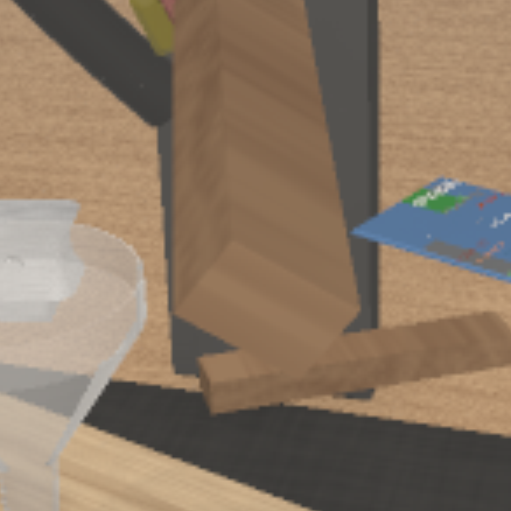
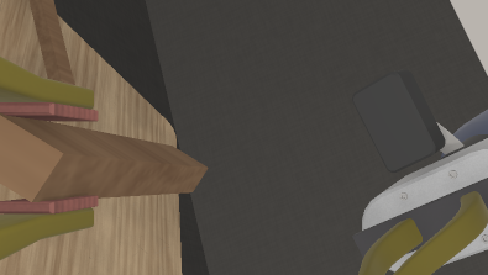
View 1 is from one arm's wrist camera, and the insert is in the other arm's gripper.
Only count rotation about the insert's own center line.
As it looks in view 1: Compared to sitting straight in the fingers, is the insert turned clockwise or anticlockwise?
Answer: Anticlockwise
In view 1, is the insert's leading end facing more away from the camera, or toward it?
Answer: Toward
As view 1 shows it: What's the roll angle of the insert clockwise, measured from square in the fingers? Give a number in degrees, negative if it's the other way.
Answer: -31.5
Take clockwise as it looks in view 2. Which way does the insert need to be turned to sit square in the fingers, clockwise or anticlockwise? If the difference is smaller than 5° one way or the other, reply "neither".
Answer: Anticlockwise
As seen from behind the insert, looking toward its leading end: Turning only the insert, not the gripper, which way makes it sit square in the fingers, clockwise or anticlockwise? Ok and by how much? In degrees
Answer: 31.5° anticlockwise
